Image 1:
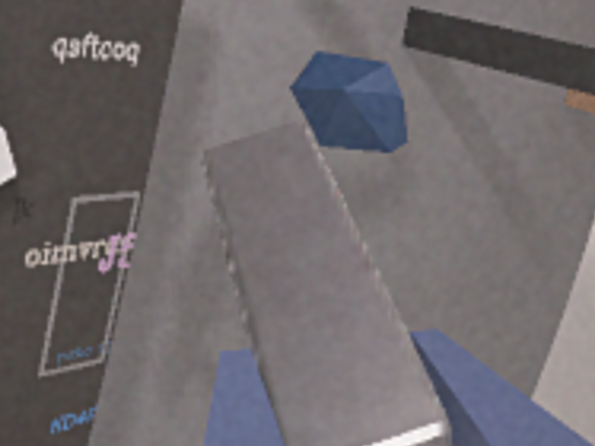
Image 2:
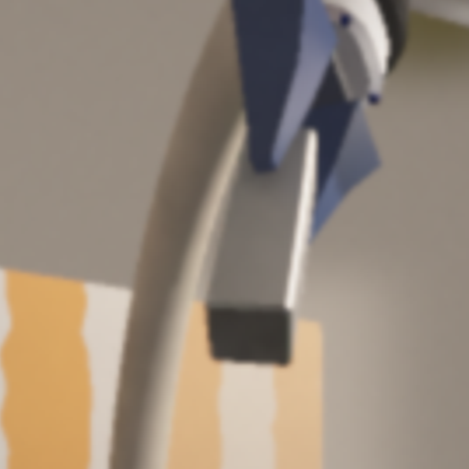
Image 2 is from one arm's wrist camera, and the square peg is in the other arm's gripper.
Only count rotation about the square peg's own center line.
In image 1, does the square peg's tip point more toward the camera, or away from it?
Away
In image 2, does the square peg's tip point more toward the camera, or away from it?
Toward
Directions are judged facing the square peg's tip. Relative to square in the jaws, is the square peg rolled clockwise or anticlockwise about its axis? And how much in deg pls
17° clockwise
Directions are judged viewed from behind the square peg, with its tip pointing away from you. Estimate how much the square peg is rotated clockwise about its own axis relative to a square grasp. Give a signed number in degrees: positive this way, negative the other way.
-17
